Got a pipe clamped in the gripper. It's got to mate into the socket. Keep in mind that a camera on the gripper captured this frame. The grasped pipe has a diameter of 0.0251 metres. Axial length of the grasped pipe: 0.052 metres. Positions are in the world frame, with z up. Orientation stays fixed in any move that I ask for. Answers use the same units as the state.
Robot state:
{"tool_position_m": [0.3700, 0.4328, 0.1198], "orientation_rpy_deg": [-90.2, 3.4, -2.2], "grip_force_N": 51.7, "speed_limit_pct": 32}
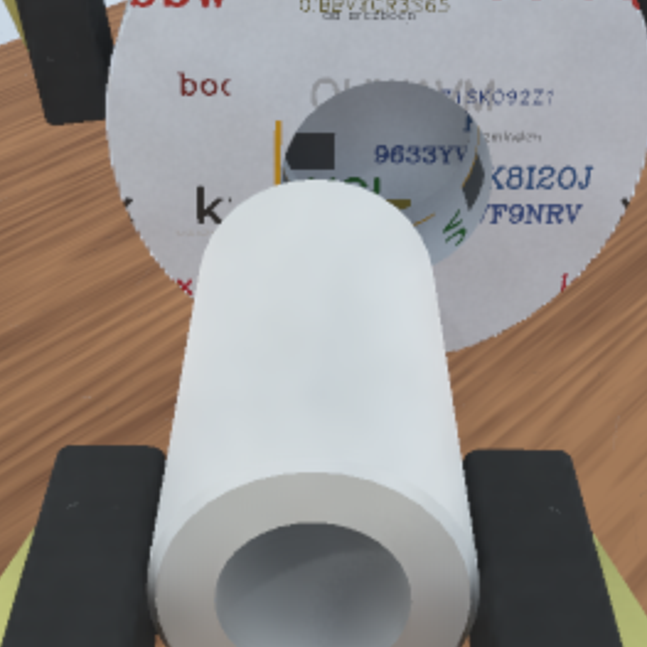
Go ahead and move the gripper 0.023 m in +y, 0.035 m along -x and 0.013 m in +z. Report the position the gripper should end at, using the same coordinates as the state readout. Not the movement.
[0.3350, 0.4558, 0.1328]
